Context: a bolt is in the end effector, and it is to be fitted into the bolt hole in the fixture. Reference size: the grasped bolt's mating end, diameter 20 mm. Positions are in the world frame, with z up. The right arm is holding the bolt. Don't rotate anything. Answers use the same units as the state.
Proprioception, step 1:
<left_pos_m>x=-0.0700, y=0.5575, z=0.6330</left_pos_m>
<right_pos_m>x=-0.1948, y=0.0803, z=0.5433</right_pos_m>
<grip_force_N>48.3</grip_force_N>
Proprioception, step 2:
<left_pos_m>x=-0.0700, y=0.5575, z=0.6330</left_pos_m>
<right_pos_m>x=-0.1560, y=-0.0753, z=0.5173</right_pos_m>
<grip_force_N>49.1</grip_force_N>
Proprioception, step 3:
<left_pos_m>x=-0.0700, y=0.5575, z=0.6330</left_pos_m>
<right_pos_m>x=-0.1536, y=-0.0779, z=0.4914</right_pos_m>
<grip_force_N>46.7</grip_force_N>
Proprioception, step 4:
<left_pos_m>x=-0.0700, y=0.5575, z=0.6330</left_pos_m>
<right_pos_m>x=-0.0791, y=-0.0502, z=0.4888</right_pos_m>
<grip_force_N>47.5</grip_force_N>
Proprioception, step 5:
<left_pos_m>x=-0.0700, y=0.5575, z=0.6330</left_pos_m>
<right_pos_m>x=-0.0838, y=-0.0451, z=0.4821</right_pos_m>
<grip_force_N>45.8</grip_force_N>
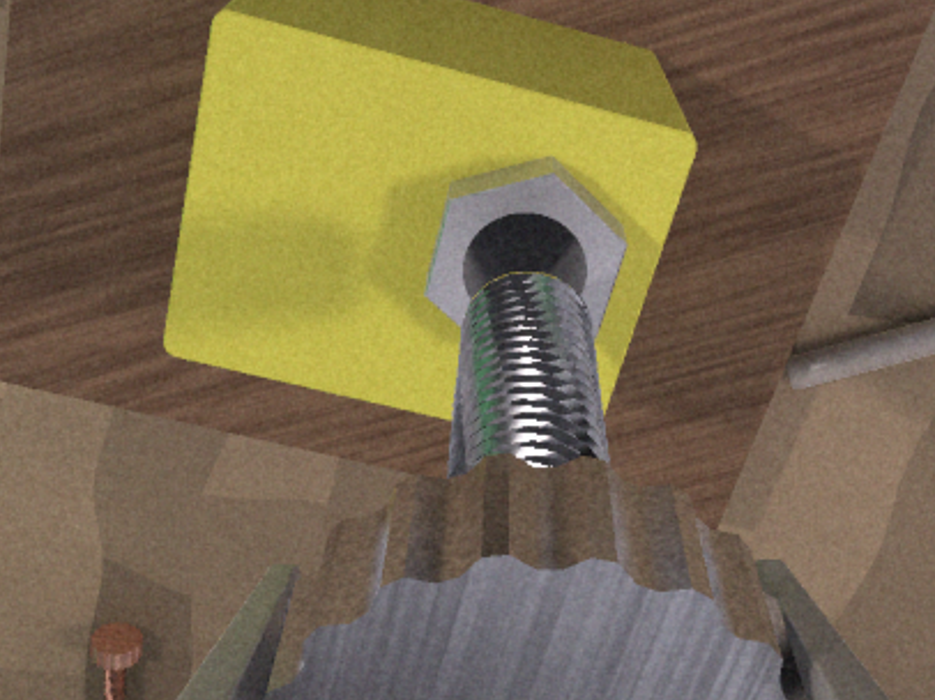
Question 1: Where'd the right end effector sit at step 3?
x=-0.1536, y=-0.0779, z=0.4914

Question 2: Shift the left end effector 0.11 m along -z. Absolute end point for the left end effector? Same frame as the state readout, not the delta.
x=-0.0700, y=0.5575, z=0.5230
